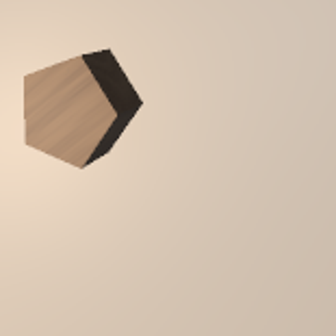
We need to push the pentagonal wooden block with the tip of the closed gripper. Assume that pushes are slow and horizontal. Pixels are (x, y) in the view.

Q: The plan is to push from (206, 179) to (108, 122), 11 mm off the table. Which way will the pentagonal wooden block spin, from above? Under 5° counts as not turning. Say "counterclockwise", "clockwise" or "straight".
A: straight

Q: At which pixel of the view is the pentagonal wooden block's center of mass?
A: (79, 106)

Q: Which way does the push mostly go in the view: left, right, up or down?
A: left
